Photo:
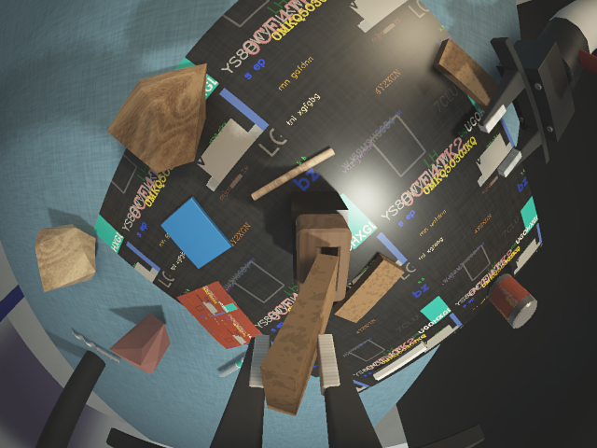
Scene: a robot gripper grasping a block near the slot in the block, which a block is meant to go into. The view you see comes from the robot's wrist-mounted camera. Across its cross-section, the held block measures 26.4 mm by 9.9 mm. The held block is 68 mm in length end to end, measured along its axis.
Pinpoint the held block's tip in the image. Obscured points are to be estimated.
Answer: x=326, y=277
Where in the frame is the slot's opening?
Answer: x=326, y=270
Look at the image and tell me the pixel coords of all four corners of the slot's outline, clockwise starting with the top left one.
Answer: x=317, y=248, x=338, y=248, x=335, y=290, x=316, y=291
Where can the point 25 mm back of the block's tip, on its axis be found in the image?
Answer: x=315, y=309
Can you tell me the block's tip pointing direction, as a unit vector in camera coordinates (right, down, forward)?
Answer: [0.29, -0.34, 0.90]
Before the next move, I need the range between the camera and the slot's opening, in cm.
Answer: 12.8 cm
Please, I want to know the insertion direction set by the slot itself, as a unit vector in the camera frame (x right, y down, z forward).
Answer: [-0.02, -0.40, 0.92]
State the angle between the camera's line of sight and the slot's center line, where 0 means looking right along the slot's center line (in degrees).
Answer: 36
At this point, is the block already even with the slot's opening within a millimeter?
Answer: no
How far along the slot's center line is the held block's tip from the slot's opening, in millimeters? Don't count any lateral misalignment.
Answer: 7.1 mm
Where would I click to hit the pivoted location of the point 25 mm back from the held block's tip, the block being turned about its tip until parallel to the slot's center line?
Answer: x=333, y=312
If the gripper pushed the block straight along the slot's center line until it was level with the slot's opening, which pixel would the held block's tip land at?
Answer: x=325, y=270
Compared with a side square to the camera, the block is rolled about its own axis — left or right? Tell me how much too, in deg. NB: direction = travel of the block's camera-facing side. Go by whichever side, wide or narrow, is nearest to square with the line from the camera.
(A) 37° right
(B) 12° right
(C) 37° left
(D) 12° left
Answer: D
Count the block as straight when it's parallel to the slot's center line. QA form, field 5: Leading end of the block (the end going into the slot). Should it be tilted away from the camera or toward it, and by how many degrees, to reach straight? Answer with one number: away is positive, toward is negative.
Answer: -7°
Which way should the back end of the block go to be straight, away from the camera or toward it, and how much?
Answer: Away from the camera, 7 degrees.
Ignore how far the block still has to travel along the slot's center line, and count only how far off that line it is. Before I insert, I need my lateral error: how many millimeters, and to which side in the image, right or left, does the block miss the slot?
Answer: 0.8 mm, left
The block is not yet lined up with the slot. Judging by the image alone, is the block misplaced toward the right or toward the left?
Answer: Toward the left
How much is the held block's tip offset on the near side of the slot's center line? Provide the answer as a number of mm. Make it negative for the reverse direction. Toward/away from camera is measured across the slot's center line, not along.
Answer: 0.8
